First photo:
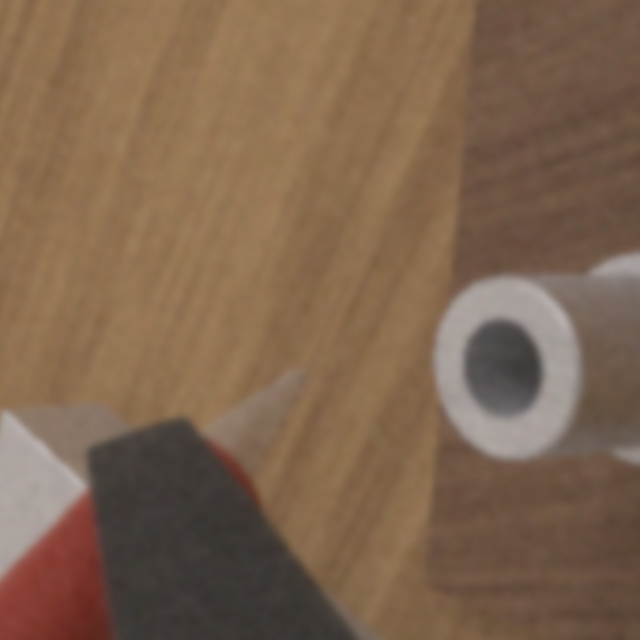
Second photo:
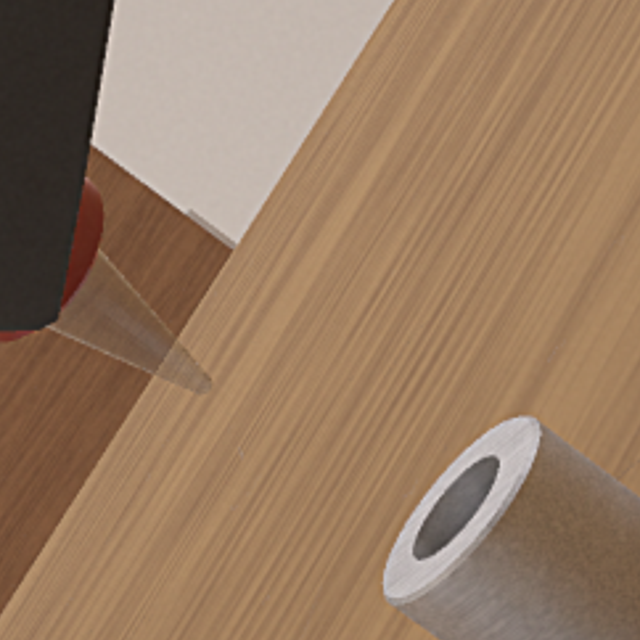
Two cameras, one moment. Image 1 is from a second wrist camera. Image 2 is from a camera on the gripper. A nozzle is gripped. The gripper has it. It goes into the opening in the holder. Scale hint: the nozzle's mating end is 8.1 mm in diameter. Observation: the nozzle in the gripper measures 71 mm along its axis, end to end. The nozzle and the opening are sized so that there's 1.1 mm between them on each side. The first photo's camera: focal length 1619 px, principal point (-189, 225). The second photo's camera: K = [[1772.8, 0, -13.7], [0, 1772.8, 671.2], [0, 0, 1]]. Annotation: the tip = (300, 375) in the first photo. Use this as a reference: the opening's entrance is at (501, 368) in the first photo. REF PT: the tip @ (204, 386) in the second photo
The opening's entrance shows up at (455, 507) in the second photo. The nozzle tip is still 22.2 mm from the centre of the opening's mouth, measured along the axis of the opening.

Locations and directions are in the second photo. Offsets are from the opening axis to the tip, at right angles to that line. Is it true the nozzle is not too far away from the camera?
No
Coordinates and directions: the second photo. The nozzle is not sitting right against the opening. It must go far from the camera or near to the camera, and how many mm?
Near to the camera, by 2.4 mm.
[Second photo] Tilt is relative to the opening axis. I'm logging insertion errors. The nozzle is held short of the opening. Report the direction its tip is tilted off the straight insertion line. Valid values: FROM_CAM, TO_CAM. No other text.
FROM_CAM
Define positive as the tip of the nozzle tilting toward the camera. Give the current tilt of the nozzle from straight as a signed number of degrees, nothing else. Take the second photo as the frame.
-31.7
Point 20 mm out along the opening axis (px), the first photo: (351, 377)
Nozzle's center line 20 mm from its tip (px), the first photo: (199, 485)
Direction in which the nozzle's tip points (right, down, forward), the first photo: [0.65, -0.45, 0.61]
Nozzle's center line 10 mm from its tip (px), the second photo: (126, 328)
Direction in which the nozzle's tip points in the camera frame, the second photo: [0.69, 0.35, 0.63]
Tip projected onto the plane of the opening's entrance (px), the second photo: (417, 541)
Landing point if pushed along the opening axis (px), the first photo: (466, 365)
